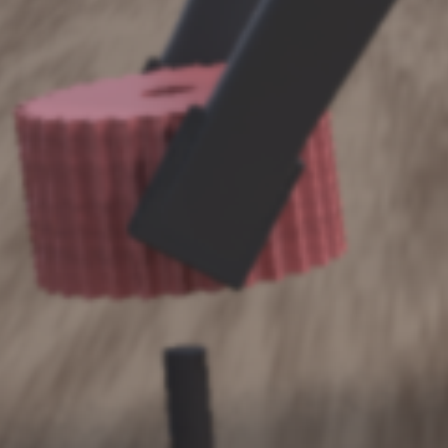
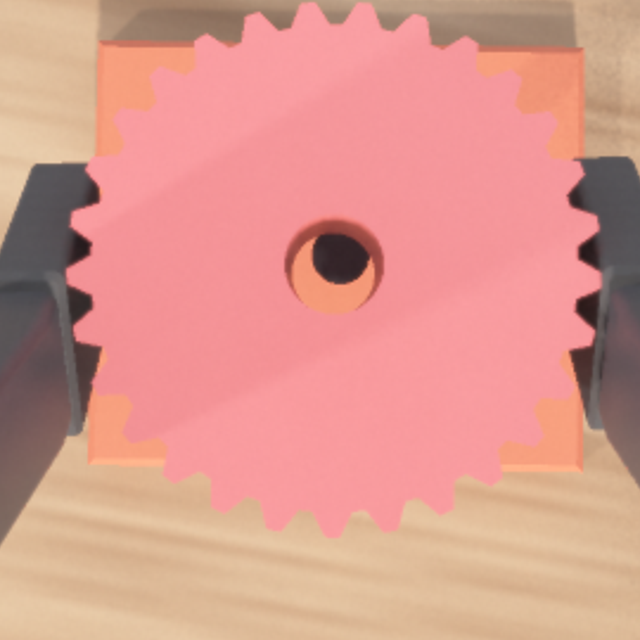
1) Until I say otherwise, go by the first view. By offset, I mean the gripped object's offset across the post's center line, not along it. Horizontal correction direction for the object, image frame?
left
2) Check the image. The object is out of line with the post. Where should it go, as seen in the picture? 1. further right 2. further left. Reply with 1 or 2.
2
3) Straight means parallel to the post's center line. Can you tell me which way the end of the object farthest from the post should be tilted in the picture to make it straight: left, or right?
Right
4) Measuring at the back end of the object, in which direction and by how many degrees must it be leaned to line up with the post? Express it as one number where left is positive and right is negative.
-3°
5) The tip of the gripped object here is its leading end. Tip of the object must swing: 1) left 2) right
1
